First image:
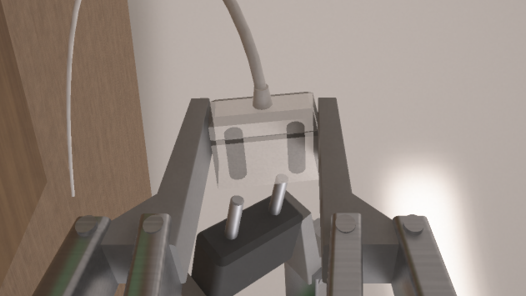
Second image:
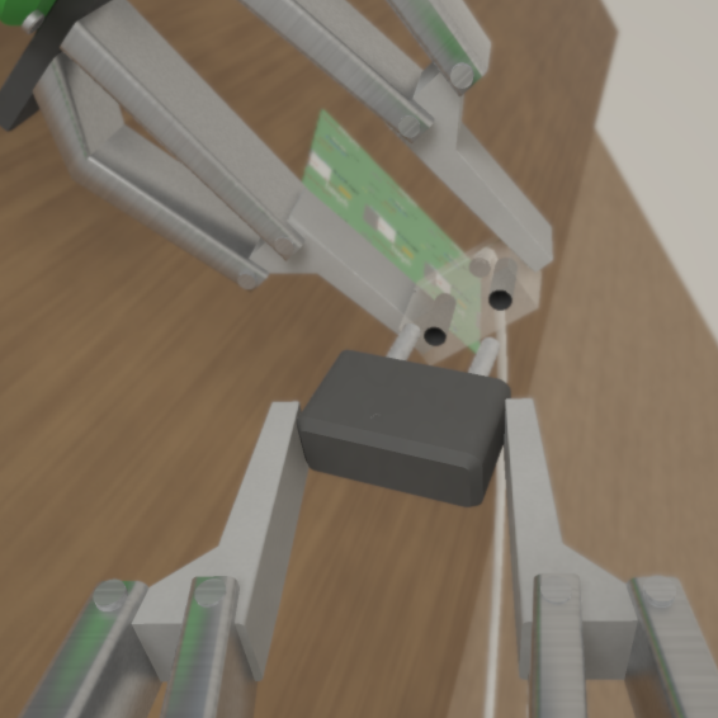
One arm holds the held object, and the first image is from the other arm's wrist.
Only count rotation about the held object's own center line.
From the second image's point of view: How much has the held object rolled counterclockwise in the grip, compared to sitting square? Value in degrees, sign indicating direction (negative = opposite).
1

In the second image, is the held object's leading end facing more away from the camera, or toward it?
Away

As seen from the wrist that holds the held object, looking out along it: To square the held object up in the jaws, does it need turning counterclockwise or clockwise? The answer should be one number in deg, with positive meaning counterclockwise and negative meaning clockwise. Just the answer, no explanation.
-1
